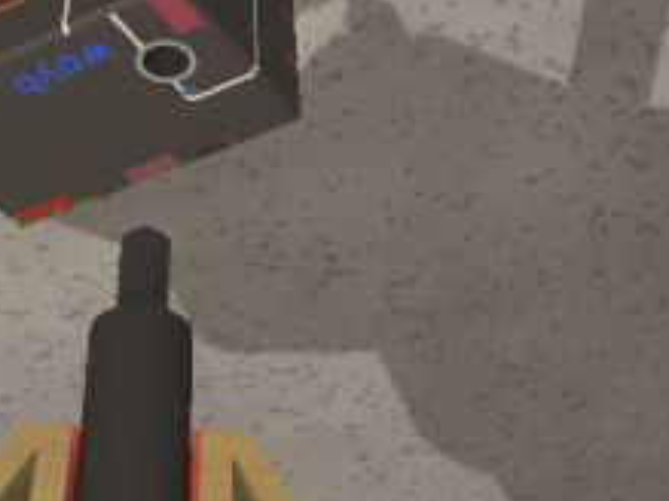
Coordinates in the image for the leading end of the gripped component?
(146, 237)
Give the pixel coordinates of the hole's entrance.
(166, 61)
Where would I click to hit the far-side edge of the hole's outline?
(165, 77)
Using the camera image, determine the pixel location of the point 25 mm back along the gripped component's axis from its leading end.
(133, 479)
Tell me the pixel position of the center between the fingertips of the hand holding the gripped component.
(136, 444)
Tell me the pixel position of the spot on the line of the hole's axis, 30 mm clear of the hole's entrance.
(155, 281)
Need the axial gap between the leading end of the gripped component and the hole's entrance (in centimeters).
2.4 cm
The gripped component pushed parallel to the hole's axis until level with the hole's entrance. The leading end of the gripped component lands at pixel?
(155, 65)
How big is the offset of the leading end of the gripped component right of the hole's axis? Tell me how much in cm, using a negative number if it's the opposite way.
-0.1
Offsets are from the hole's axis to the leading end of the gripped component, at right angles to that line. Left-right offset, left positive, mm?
1 mm
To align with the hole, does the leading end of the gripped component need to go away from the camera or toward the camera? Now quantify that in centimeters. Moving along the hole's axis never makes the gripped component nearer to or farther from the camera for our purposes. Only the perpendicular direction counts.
Toward, 0.1 cm
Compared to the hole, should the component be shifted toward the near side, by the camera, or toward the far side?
Toward the near side, 1 mm.
